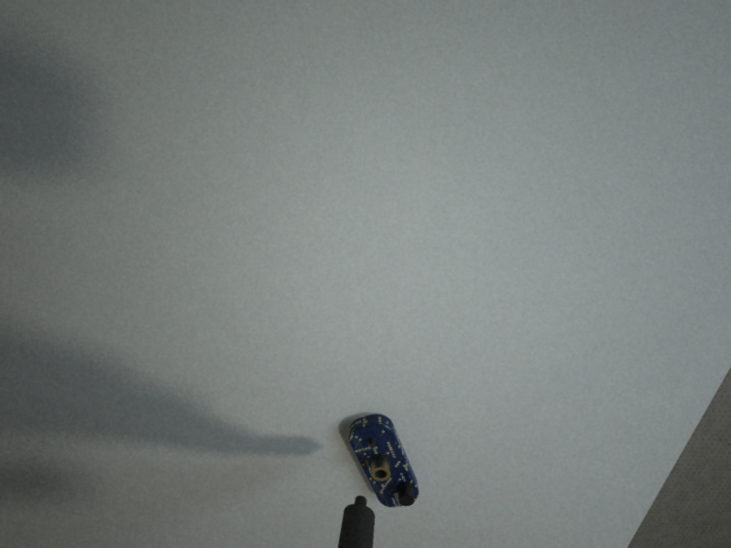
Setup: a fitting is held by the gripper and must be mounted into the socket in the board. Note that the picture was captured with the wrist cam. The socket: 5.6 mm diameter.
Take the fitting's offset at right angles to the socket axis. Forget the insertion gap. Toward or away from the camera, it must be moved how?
Away from the camera
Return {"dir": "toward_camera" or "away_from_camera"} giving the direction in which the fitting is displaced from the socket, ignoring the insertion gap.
{"dir": "toward_camera"}
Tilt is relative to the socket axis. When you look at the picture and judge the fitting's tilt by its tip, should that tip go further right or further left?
The tip should go further left.
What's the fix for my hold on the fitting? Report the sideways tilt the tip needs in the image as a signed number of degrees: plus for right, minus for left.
-7°
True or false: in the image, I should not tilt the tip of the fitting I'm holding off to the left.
False
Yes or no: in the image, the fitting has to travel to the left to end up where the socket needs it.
No
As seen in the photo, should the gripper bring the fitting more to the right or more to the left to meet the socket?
It should bring it more to the right.
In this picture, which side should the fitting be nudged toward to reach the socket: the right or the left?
It should be nudged toward the right.
